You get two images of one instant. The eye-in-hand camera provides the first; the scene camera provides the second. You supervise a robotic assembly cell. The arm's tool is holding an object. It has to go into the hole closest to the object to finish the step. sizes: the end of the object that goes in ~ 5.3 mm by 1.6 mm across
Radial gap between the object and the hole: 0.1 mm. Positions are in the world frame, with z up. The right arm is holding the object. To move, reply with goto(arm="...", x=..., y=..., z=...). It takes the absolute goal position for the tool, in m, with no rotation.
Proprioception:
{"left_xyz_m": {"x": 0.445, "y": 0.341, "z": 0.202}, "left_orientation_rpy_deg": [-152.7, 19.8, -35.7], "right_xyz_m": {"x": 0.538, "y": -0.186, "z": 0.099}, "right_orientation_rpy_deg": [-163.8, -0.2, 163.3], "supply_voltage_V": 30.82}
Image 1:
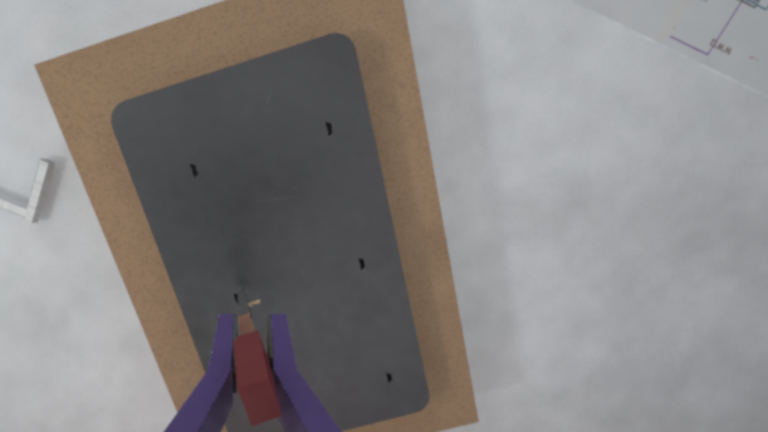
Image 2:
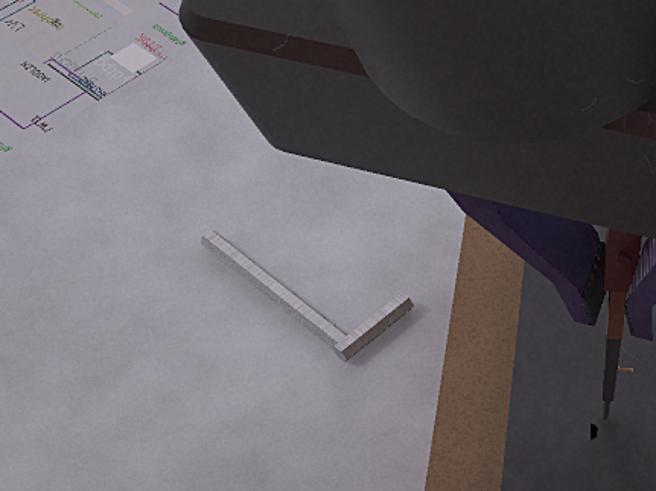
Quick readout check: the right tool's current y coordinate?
-0.186 m
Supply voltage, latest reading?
30.82 V
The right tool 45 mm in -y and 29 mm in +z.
goto(arm="right", x=0.538, y=-0.231, z=0.128)
